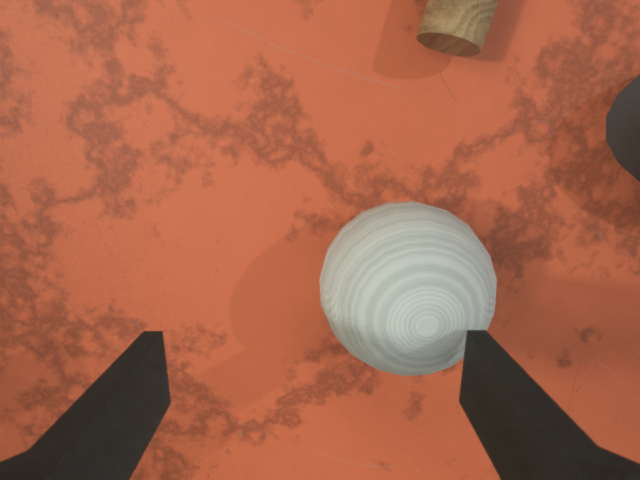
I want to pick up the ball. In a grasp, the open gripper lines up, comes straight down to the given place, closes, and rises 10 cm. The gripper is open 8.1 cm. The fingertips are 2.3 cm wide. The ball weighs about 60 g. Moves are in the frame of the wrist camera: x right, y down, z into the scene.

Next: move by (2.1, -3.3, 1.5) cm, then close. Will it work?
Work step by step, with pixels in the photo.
Open fingertips: (254, 247) and (511, 247)
Their height above the table: 3.6 cm
Way in: clear.
The fingers overlap it by 2.1 cm from their tips.
Width at the pads: 5.3 cm
Once gripped, the pads press on it about 15° from head-on.
Weight: about 60 g
Center of mass: (404, 286), 1.5 cm horizontally from the middle of where it's gripped
The pads can hold that.
Answer: Yes
